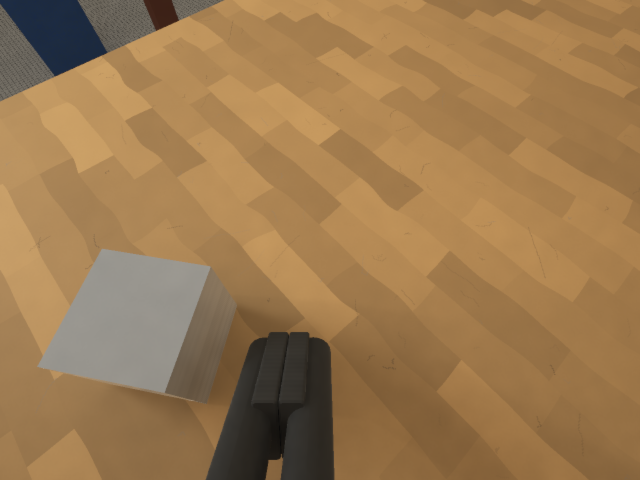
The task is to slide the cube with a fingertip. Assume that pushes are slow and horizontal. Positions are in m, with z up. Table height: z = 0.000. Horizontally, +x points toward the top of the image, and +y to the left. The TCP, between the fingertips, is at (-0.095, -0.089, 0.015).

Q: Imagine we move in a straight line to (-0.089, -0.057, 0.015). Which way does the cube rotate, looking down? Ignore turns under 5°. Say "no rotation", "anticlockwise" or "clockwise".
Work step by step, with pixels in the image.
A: The push goes from (290, 356) to (193, 337).
In the image, it goes mostly left.
The center of mass is at (156, 329). Projected to the push's height, it's at (160, 332).
The push's line passes through the center of mass.
Pushing left, through the center of mass, slides it with almost no turn.
Answer: no rotation
